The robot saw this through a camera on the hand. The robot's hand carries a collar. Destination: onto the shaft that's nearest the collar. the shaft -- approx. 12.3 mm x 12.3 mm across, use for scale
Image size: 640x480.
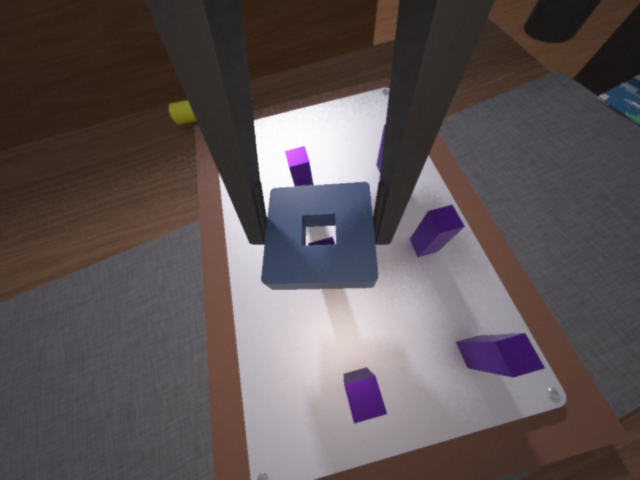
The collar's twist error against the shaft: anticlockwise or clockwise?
The twist error is clockwise.
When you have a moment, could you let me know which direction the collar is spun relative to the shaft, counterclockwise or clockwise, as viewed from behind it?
Clockwise
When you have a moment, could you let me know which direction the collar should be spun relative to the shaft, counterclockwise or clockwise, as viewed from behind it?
Counterclockwise
